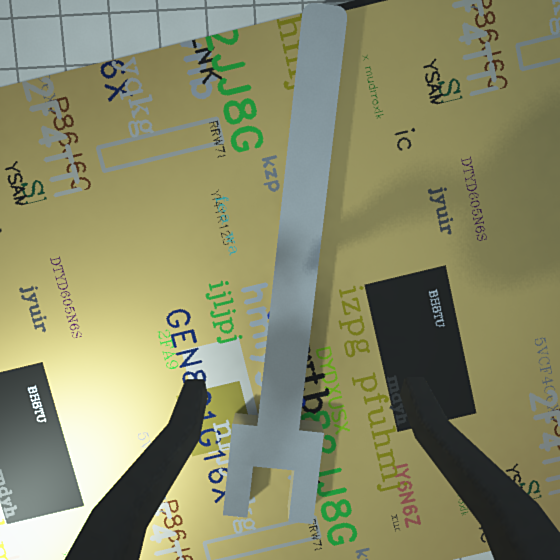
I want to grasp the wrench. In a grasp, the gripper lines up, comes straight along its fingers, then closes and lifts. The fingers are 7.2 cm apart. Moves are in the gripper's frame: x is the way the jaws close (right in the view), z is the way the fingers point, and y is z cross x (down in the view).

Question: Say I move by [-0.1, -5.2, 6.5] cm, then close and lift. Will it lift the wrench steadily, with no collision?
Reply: No

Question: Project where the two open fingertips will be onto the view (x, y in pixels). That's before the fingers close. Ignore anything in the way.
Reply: [214, 189] and [379, 188]
